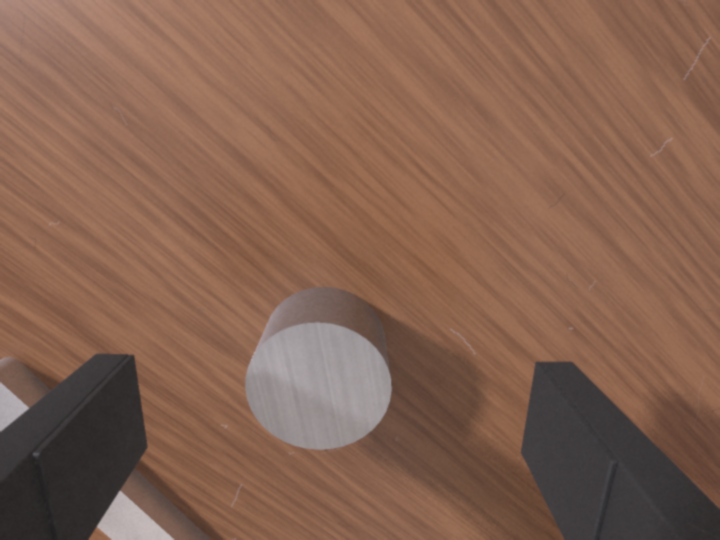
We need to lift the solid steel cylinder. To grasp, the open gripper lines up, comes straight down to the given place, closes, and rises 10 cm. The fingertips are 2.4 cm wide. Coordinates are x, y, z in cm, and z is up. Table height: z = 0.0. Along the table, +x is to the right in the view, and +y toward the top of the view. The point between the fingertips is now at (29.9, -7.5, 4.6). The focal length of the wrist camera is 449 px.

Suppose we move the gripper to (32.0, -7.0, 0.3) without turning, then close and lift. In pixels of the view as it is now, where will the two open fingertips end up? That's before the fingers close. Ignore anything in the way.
(269, 304) and (546, 309)

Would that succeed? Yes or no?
No
